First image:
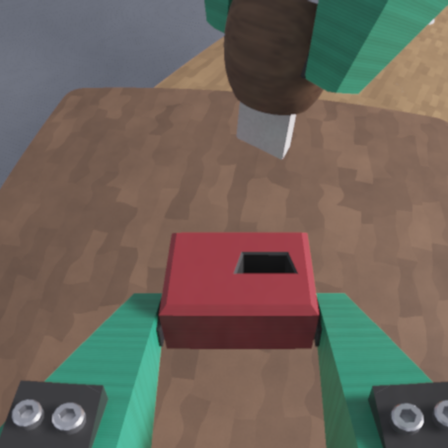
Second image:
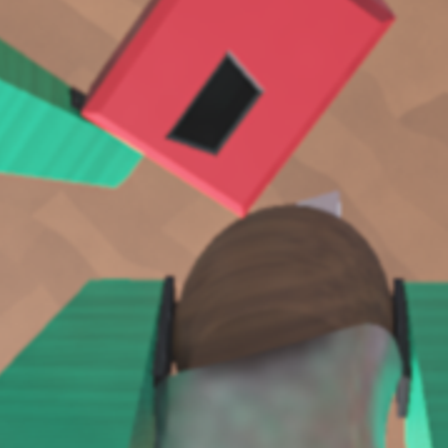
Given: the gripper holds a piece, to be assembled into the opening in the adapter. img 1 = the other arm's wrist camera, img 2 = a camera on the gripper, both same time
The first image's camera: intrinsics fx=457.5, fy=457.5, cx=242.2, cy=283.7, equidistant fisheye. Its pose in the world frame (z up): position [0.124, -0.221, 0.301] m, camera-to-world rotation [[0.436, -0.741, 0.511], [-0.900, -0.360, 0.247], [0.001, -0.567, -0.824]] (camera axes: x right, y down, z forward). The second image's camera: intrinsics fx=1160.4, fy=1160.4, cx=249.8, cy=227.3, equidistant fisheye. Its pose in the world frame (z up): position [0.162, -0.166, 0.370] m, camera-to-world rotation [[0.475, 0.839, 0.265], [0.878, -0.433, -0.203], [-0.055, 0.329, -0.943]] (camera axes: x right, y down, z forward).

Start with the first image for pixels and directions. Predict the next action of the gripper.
Tilt the piece's back end 5.4° left and 5.6° away from the camera, pivoting on its tip. Roll it 34.7° counterclockwise, as seen from its back end. Shift the piece 1.3 mm right and 10.5 mm toward the camera. Then guide it straight in.
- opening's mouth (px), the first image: (265, 262)
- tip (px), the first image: (265, 143)
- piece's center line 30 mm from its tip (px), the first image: (283, 23)
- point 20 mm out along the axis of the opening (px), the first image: (268, 199)
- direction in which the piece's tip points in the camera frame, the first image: [-0.09, 0.58, 0.81]
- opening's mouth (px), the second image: (218, 109)
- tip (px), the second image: (296, 222)
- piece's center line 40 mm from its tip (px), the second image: (273, 398)
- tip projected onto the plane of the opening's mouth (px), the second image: (280, 145)
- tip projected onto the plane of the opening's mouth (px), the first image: (261, 234)
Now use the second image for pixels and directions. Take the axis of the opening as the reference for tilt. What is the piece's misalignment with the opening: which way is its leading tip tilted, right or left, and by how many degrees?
Right, 7.7 degrees
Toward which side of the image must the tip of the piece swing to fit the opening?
Left
